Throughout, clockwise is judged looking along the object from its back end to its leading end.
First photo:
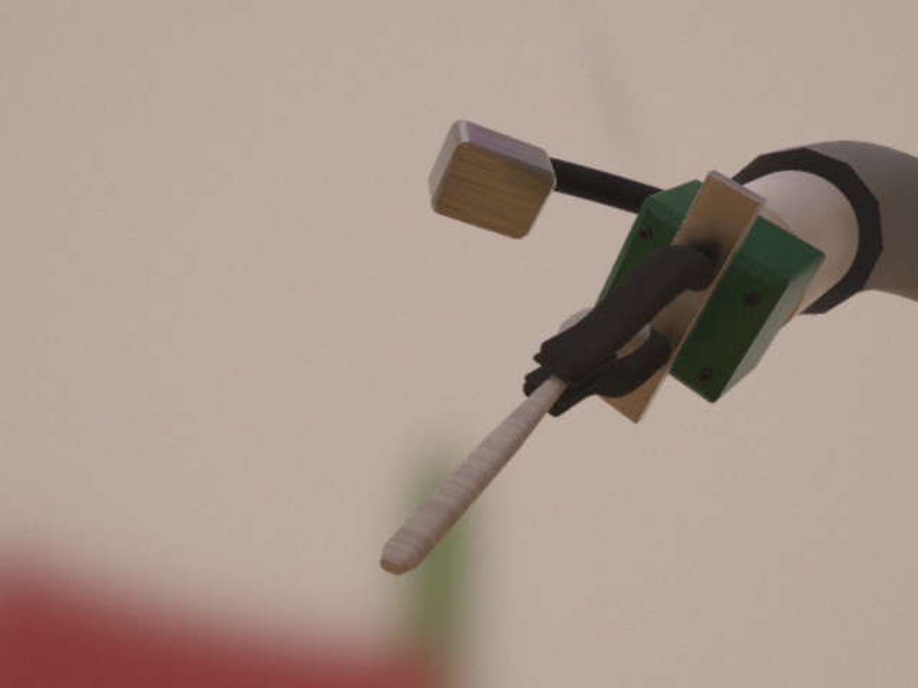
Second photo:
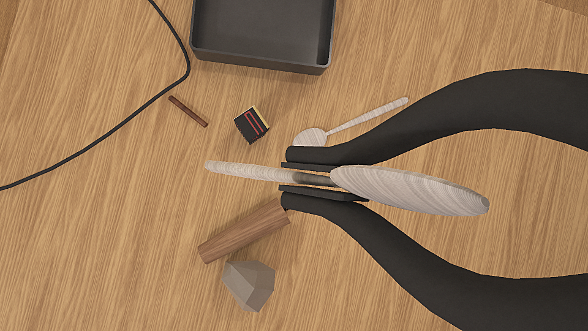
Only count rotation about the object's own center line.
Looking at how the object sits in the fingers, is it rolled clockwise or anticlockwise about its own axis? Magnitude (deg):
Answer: 18° clockwise

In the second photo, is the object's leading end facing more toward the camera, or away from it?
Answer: Away

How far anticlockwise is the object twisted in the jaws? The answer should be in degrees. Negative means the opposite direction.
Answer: -18
